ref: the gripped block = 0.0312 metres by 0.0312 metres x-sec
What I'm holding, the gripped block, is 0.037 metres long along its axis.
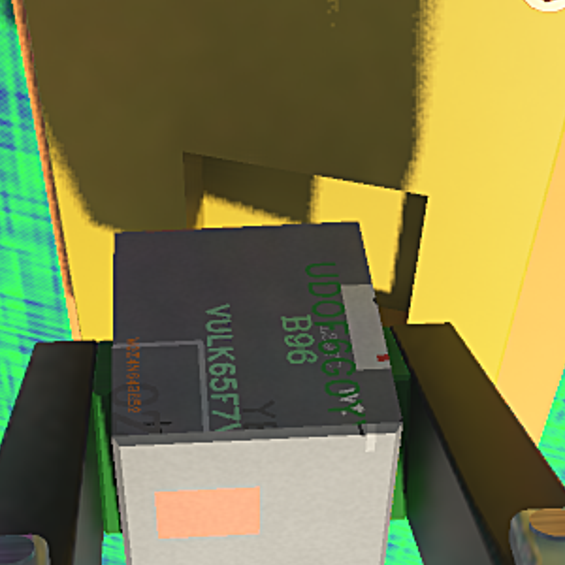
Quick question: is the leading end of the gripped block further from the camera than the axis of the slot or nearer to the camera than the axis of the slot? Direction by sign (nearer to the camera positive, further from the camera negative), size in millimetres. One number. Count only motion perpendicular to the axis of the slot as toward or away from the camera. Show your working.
Leading end at (236, 315), slot at (298, 259)
Gap along the axis ≈ 14.6 mm
Pushed straight in, it lands at (263, 239)
Its miss has a component of 7.1 px nearer to the camera
Scale that way ≈ 4.69 px/mm
Offset = 7.1 / 4.69 = 1.5 mm
Final answer: +1.5

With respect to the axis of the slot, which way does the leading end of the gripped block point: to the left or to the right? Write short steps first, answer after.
Leading end at (236, 315)
30 mm back along its center line: (252, 480)
If it were straight, that would be at (171, 496)
The difference has a component of 70.6 px to the right
At about 8.25 px/mm, that's 70.6 / 8.25 = 8.6 mm
Its tail end leans asin(8.6 / 30) = 17° that way, so its leading end points to the left
Final answer: Left

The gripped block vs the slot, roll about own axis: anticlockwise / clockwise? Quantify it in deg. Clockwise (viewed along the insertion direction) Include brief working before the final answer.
Across its leading end, its midline runs from (128, 320) to (344, 310)
Matched to the slot, that would run from (128, 319) to (344, 311)
So it's rolled about 1° anticlockwise
Final answer: 1 deg anticlockwise

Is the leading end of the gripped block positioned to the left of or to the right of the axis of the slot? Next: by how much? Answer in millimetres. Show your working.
Leading end at (236, 315), slot at (298, 259)
Gap along the axis ≈ 14.6 mm
Pushed straight in, it lands at (263, 239)
Its miss has a component of 39.6 px to the left
Scale that way ≈ 6.98 px/mm
Offset = 39.6 / 6.98 = 5.7 mm
Final answer: 5.7 mm left

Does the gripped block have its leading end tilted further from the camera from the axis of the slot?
Yes

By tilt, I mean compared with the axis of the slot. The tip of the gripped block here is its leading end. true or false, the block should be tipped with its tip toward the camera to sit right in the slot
true

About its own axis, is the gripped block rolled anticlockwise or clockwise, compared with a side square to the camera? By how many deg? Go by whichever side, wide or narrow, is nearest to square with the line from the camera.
4 deg clockwise

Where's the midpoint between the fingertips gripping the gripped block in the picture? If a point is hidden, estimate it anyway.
(245, 401)

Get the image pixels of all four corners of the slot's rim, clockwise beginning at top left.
(182, 151), (428, 195), (402, 354), (191, 311)

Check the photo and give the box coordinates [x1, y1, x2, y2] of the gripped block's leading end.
[120, 222, 351, 397]

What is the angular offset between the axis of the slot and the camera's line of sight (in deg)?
48

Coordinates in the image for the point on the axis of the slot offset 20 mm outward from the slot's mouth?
(263, 365)

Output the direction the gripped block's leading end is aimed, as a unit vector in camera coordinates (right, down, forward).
[-0.04, -0.71, 0.70]
